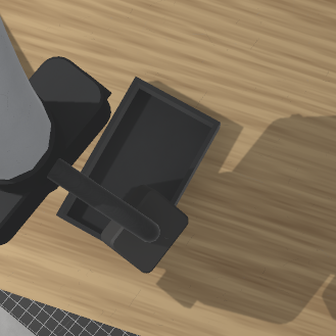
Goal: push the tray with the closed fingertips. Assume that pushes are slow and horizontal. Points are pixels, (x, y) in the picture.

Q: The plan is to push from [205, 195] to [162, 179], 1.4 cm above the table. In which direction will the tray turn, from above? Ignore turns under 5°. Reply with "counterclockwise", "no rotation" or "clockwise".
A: no rotation
